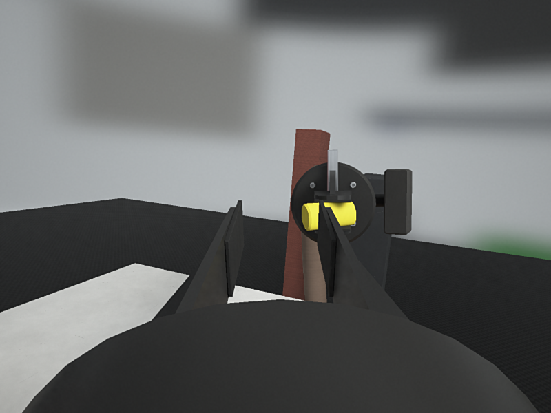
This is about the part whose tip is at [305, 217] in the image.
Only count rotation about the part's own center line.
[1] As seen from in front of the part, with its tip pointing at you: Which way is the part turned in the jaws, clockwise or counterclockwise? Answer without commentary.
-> Counterclockwise

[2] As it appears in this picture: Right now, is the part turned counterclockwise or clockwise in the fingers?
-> Counterclockwise
